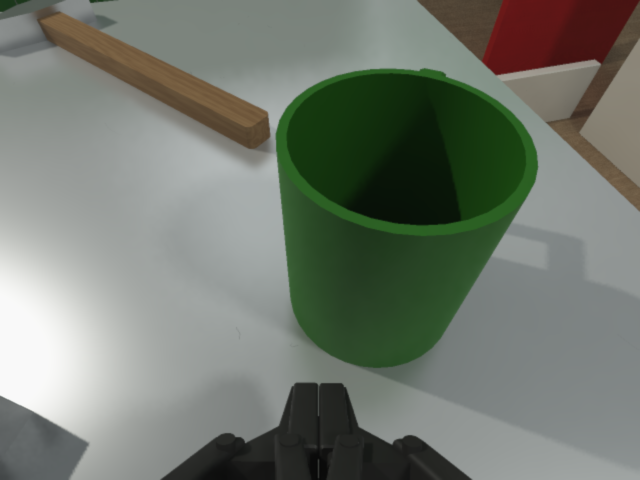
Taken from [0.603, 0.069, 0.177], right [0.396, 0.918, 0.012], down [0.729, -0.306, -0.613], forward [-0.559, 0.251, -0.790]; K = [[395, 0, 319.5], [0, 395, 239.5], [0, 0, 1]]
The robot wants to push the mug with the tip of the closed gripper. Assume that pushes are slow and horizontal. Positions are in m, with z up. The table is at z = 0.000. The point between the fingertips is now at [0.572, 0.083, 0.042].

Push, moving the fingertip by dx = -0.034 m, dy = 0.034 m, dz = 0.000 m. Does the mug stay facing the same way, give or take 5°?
Yes

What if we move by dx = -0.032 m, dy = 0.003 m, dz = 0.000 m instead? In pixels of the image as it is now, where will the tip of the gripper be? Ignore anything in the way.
[290, 326]

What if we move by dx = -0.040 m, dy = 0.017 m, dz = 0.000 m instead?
[318, 295]

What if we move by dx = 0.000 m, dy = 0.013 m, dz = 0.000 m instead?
[355, 397]

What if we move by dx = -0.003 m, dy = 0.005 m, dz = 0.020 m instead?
[332, 379]
